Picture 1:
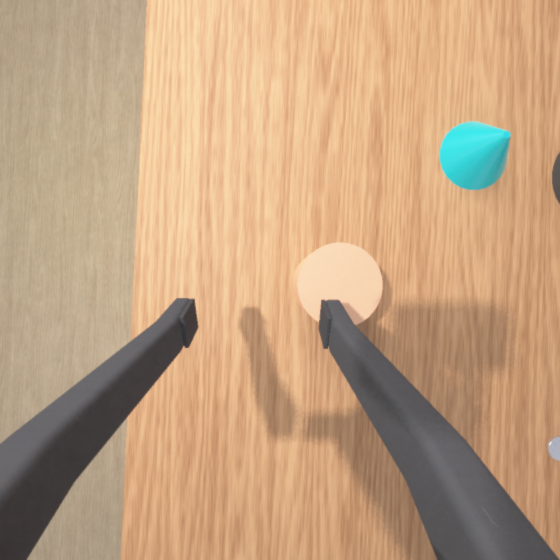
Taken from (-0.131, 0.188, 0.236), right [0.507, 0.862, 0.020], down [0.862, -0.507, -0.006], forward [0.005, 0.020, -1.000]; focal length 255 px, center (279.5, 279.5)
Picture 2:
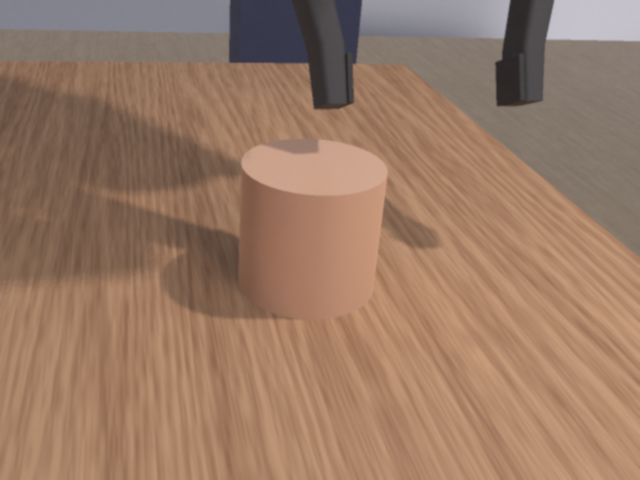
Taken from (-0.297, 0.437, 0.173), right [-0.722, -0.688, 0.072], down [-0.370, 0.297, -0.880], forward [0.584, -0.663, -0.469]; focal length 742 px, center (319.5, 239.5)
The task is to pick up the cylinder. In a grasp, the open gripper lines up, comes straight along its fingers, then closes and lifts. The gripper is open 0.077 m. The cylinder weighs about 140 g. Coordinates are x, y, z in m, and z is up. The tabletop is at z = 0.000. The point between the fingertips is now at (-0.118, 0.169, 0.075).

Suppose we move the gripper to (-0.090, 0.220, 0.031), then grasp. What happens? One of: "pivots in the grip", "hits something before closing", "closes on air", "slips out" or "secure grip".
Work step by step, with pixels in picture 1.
Open fingertips: (286, 304) and (381, 305)
Their height above the table: 0.031 m
Way in: clear.
The fingers overlap it by 0.028 m from their tips.
Width at the pads: 0.057 m
Once gripped, the pads press on it about 15° from head-on.
Weight: about 140 g
Center of mass: (331, 284)
The pads can hold that.
Answer: secure grip

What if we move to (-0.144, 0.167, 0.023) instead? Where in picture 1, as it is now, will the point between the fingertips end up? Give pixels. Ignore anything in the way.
(244, 280)

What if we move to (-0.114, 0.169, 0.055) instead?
(263, 315)

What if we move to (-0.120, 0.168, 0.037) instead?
(259, 306)

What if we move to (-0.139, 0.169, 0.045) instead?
(247, 284)
